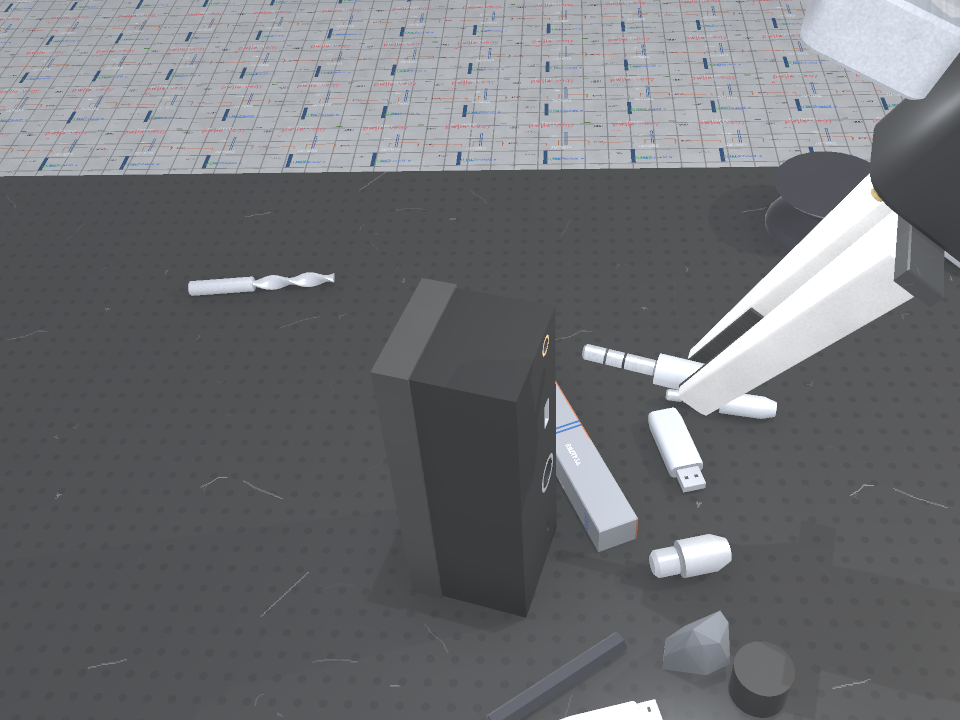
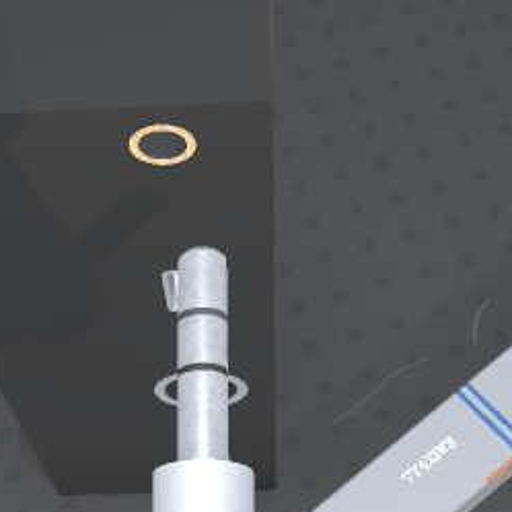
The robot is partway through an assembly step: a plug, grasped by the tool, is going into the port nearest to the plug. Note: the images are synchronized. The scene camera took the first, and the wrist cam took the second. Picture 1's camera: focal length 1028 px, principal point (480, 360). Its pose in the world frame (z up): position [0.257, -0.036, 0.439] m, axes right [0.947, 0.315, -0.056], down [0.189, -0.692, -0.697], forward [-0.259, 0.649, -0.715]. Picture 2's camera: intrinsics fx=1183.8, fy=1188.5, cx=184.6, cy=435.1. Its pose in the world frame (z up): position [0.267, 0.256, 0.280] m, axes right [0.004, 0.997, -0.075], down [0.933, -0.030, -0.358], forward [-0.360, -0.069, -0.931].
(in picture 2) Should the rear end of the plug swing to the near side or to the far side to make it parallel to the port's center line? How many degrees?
Near side, 3°
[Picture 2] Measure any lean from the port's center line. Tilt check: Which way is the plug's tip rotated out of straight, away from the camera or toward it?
The tip is rotated 3° toward the camera.
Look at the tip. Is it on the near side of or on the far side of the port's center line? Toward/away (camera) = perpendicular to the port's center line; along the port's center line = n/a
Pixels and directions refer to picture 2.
Far side
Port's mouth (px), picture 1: (545, 345)
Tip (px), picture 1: (583, 351)
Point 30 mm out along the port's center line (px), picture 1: (619, 359)
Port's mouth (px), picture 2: (162, 145)
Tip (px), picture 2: (202, 254)
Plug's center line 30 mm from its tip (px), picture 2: (203, 473)
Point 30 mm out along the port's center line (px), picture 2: (161, 350)
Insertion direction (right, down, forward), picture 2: [0.00, -0.93, 0.36]
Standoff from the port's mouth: 14.3 mm
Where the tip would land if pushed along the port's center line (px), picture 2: (201, 161)
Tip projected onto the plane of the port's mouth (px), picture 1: (549, 344)
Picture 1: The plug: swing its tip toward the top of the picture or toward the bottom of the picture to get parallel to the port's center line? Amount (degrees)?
Down, 3°
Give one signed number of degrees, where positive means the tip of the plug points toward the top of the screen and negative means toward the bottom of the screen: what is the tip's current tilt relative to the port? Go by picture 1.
3
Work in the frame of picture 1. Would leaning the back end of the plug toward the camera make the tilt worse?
No
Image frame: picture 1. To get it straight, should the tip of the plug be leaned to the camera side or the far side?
Lean it 2° to the far side.
